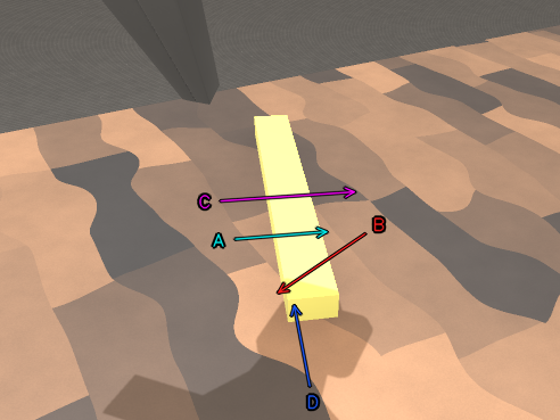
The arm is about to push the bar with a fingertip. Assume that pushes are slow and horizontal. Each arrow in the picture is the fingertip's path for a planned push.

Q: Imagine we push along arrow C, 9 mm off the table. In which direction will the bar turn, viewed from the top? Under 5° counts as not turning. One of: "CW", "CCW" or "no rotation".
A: CCW
